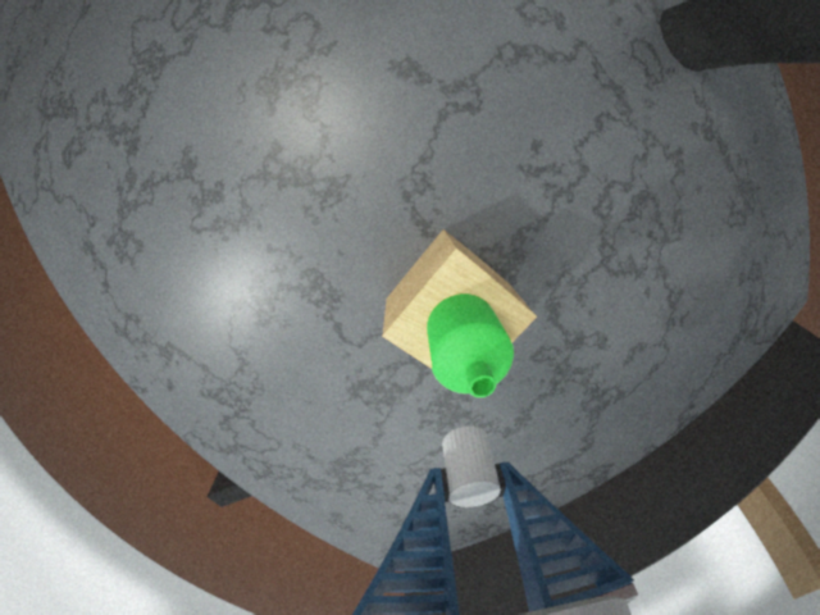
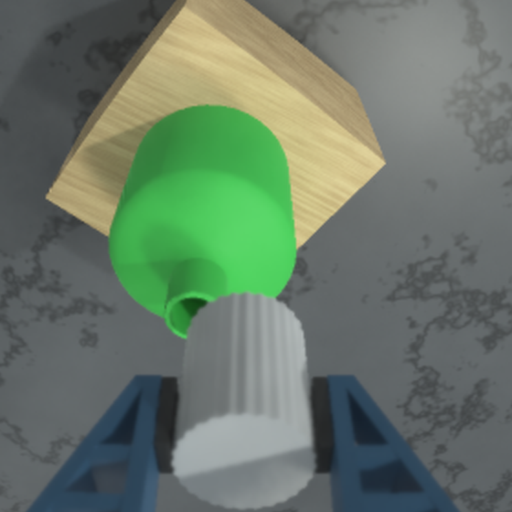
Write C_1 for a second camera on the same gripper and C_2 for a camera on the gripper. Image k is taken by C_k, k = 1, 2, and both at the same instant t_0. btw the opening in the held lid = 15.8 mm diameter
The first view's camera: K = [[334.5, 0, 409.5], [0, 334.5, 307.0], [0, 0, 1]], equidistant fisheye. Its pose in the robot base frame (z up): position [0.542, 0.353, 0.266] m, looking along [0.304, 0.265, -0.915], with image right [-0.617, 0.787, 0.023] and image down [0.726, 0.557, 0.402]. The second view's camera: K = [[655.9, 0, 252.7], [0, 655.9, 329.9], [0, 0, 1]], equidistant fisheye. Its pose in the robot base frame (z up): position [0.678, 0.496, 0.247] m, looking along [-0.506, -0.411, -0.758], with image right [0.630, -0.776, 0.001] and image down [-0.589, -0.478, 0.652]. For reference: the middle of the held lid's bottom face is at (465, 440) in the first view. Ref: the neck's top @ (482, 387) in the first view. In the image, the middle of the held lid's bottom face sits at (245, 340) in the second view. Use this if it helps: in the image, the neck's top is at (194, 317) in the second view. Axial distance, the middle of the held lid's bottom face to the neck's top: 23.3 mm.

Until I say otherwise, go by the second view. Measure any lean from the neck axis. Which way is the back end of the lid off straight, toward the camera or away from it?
Toward the camera, by 4°.

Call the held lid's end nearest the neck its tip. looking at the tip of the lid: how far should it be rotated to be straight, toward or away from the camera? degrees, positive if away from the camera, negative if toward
-4°

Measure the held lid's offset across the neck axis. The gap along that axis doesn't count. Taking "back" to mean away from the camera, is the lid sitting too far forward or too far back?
too far forward
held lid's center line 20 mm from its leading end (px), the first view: (471, 475)
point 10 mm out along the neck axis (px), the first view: (486, 399)
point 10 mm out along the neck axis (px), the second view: (191, 347)
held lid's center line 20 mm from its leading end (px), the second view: (244, 417)
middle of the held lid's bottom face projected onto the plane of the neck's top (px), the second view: (246, 266)
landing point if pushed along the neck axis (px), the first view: (458, 409)

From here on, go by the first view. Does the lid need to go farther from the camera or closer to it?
Closer to the camera, by 9.9 mm.

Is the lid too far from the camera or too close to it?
Too far from the camera, by 9.9 mm.

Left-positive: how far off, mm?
15.0 mm

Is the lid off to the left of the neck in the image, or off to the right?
It's off to the left.
